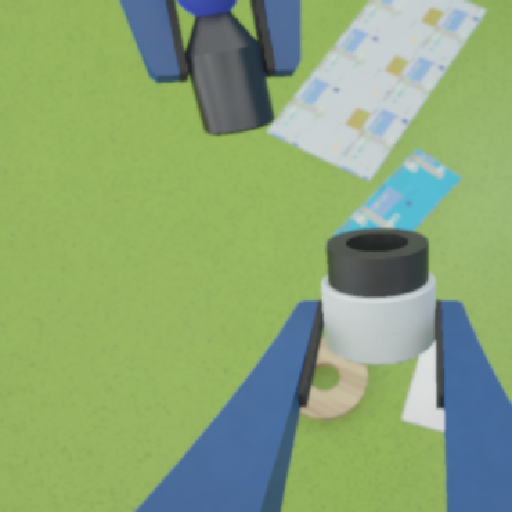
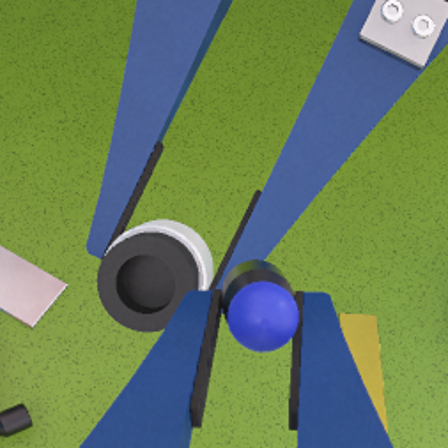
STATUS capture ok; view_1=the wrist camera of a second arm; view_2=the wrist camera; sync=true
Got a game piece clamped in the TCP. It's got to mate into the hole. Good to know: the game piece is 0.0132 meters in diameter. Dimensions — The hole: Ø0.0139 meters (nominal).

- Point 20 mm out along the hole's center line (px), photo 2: [125, 300]
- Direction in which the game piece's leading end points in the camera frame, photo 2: [-0.07, -0.20, 0.98]
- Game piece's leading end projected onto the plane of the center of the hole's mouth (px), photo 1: [256, 264]
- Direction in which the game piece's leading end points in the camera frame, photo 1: [0.14, 0.87, 0.48]
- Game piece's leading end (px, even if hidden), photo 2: [255, 292]
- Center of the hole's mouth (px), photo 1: [377, 242]
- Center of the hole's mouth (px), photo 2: [145, 284]
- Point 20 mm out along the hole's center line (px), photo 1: [374, 148]
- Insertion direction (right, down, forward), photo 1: [0.02, 0.90, 0.43]
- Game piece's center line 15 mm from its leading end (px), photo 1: [219, 38]
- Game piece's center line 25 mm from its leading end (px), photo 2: [263, 318]
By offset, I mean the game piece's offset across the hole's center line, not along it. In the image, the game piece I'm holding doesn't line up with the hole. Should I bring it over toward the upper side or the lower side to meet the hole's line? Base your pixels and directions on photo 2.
lower
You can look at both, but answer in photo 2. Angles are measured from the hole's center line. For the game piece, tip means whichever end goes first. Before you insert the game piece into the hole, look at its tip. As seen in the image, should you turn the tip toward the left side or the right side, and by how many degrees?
The right side, 7 degrees
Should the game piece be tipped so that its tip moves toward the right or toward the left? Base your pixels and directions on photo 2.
Its tip should move toward the right.
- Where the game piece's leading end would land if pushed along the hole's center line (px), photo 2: [264, 271]
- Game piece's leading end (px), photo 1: [240, 127]
